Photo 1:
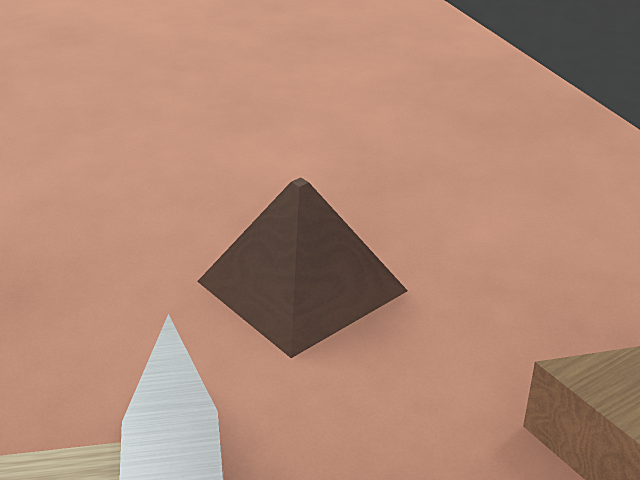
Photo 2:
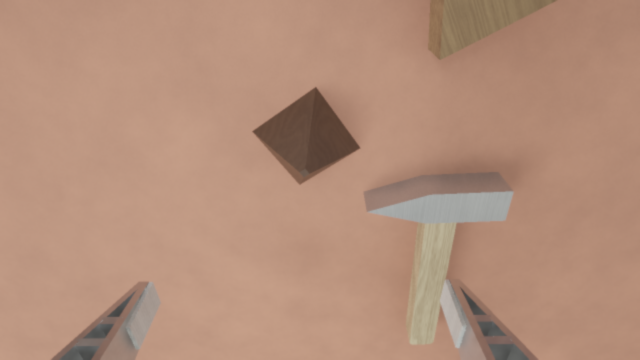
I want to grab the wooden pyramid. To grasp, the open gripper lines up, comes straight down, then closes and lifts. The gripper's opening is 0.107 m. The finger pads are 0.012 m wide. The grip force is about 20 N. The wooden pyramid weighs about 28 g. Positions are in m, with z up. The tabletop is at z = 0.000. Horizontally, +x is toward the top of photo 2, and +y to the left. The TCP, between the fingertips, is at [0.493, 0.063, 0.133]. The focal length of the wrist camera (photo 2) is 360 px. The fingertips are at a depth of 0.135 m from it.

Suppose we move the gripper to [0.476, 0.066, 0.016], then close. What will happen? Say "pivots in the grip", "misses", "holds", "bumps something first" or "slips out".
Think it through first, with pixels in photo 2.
Open fingertips: [225, 169] and [383, 167]
Their height above the table: 0.016 m
Way in: clear.
The fingers overlap it by 0.021 m from their tips.
They meet a corner or a slope.
That's too steep for friction to hold.
Answer: slips out

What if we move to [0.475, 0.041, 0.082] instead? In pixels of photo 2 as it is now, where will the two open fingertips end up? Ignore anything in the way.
[245, 236] and [450, 234]

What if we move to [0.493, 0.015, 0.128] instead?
[286, 281] and [563, 279]

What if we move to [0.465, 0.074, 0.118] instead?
[160, 305] and [396, 304]

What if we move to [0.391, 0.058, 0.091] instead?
[231, 346] and [401, 345]
